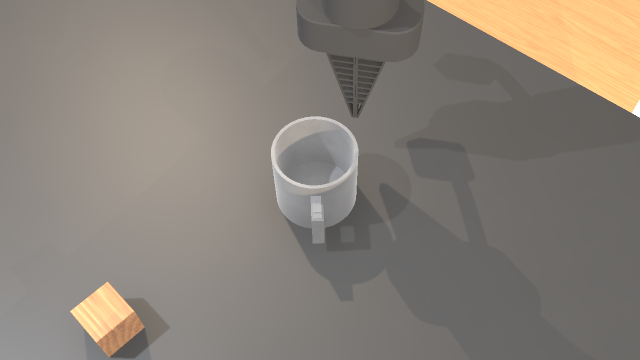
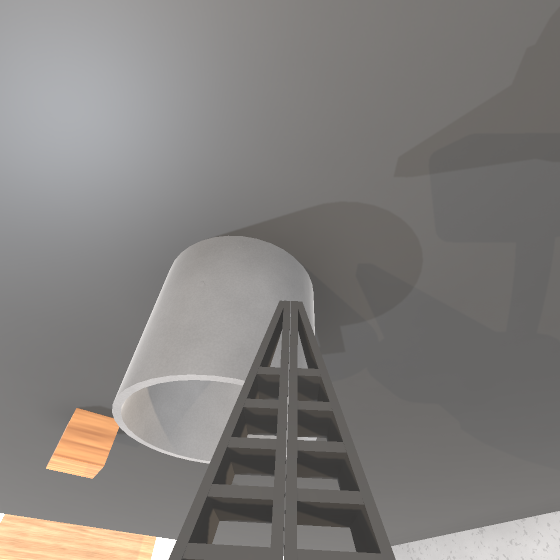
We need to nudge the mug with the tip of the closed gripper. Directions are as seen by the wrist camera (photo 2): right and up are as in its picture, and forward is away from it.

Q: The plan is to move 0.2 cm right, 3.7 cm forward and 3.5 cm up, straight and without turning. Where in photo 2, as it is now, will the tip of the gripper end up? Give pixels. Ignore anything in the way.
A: [293, 222]

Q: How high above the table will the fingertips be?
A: 1.6 cm

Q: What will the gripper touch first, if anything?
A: Nothing

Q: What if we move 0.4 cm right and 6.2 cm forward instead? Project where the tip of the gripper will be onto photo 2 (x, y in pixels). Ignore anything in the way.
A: [293, 299]

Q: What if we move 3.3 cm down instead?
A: [290, 410]

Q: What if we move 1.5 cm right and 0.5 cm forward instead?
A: [335, 308]

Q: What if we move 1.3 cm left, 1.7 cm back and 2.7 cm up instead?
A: [247, 218]

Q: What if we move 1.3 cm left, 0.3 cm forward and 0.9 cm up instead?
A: [251, 281]

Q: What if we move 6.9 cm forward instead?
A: [286, 298]

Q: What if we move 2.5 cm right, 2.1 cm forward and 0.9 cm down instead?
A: [354, 327]
